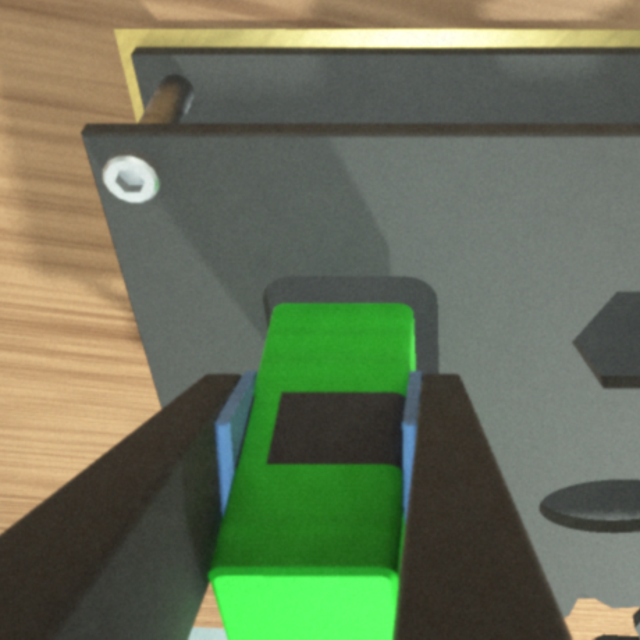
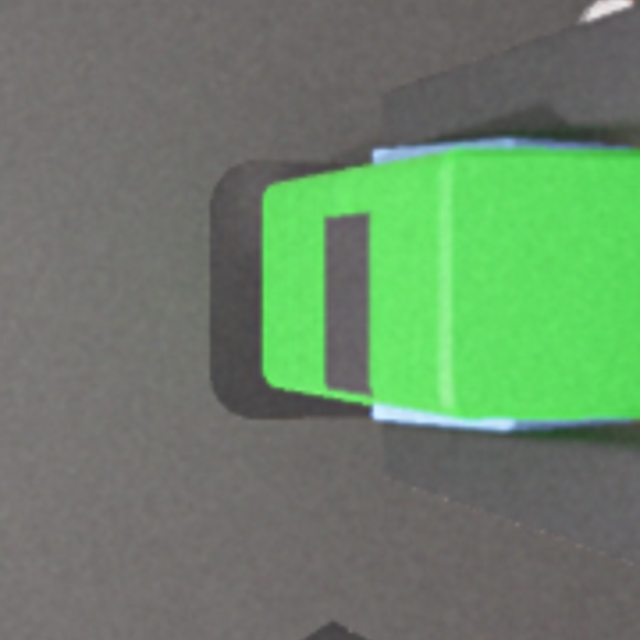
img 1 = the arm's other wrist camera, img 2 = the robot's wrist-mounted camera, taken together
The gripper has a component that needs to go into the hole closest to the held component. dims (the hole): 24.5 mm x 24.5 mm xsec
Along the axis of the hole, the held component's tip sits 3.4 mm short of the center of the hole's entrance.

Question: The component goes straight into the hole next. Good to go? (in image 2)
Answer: Yes. It's lined up and straight, so guide it straight in.
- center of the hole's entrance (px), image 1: (354, 342)
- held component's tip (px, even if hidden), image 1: (347, 351)
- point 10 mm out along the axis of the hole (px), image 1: (347, 391)
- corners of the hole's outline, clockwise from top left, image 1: (258, 276), (437, 276), (439, 400), (280, 400)
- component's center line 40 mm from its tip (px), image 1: (312, 609)
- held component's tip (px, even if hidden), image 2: (358, 284)
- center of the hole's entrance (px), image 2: (332, 290)
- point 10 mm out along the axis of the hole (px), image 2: (370, 290)
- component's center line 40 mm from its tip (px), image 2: (558, 283)
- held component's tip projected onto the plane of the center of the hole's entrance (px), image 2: (345, 284)
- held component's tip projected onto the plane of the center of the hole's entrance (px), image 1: (350, 335)
